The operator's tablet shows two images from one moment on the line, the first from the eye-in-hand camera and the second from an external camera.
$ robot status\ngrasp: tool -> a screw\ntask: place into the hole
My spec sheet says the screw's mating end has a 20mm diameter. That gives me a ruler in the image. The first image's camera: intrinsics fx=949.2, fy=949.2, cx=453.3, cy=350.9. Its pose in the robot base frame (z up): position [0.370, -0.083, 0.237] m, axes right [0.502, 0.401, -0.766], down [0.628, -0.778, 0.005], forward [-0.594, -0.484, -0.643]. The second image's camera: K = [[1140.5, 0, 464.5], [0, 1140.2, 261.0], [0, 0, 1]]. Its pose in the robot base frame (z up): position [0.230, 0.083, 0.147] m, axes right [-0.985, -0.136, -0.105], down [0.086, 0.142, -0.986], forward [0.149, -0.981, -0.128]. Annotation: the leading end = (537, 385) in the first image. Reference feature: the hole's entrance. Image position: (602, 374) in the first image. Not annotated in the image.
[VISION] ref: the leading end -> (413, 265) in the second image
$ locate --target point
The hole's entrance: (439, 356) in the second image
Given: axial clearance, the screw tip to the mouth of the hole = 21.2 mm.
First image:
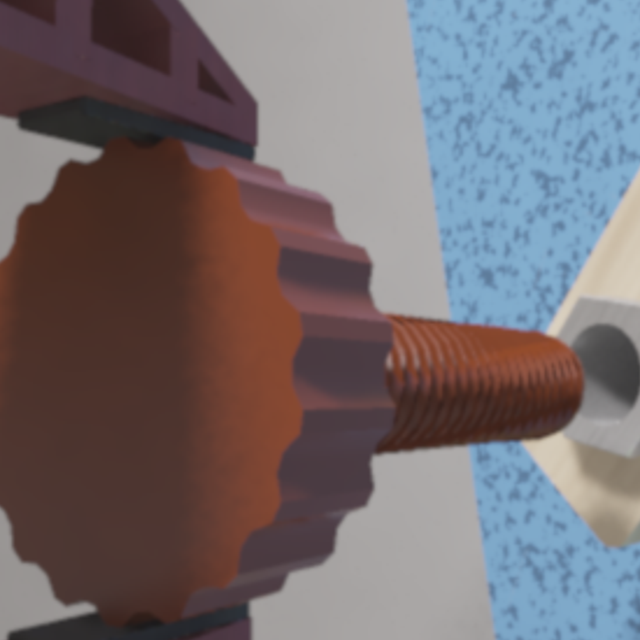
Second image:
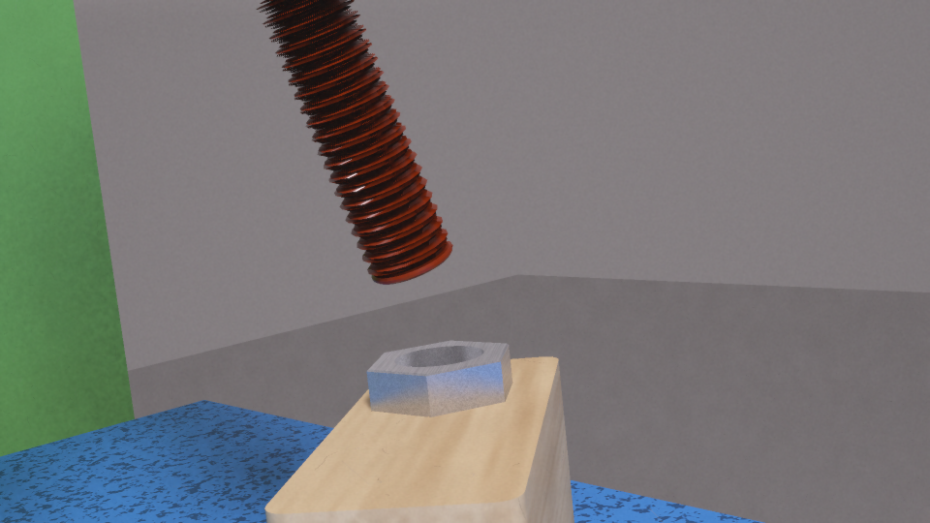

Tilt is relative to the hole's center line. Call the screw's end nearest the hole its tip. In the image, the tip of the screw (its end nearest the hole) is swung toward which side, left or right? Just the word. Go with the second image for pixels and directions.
right
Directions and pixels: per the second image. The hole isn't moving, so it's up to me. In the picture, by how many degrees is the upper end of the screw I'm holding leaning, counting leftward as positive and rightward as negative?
15.1°
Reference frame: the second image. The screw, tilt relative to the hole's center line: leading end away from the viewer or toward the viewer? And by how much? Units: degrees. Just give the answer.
11.2° away
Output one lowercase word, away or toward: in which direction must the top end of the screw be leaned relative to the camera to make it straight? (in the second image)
away
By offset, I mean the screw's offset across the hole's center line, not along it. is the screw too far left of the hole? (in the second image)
yes
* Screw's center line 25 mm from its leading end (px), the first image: (467, 384)
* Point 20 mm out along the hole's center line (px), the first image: (529, 376)
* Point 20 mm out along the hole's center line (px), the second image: (429, 268)
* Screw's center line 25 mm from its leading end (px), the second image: (371, 163)
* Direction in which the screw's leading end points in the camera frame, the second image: [0.35, 0.88, 0.32]
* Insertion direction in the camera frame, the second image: [0.11, 0.99, 0.13]
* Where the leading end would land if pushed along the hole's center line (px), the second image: (423, 357)
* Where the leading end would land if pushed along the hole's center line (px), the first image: (614, 382)
